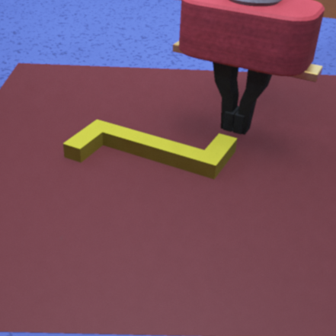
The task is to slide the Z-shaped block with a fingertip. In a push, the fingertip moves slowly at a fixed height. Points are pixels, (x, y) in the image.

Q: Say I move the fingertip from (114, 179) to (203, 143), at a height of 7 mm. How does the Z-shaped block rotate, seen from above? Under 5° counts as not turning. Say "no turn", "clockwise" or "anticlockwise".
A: anticlockwise
